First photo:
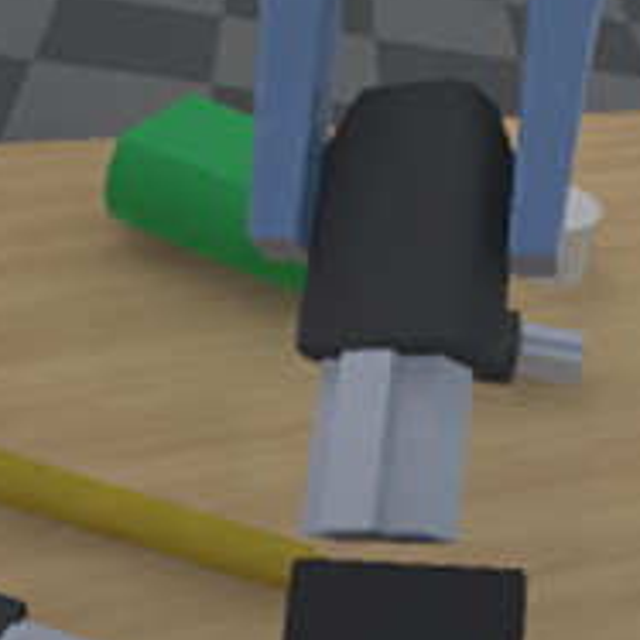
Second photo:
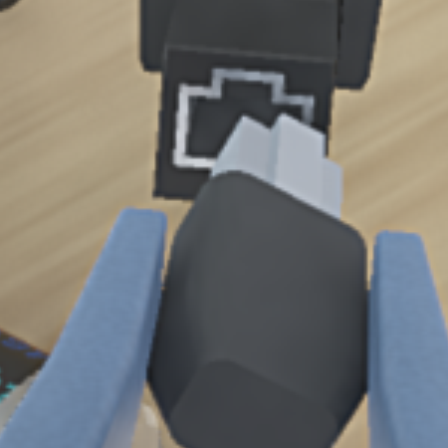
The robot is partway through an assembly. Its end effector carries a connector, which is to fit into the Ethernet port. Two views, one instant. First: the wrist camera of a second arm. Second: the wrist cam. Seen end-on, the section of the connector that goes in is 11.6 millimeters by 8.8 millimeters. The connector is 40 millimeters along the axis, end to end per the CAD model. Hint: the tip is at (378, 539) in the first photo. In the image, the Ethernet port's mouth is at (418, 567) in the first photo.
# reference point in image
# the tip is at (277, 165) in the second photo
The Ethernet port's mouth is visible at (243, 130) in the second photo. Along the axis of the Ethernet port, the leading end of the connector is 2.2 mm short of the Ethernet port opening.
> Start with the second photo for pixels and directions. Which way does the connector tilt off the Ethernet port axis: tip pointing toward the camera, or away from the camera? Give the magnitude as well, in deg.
toward, 2°

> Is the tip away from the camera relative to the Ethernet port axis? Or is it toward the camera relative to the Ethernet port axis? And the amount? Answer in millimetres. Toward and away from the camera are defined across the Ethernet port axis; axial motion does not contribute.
away, 2 mm

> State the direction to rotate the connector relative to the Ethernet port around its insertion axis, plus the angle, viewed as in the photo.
counterclockwise, 24°

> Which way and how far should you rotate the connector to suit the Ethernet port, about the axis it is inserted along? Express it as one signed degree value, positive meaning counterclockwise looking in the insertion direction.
+24°
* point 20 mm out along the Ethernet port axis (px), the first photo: (442, 326)
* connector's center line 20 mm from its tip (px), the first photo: (405, 307)
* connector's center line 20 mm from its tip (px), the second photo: (266, 278)
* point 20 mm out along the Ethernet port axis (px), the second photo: (229, 230)
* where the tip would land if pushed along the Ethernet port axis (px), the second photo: (278, 155)
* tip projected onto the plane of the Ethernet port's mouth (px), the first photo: (375, 566)

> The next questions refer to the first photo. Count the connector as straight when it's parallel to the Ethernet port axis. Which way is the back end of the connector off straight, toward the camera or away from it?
Away from the camera, by 2°.

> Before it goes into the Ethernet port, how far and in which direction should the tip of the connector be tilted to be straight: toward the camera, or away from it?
2° away from the camera
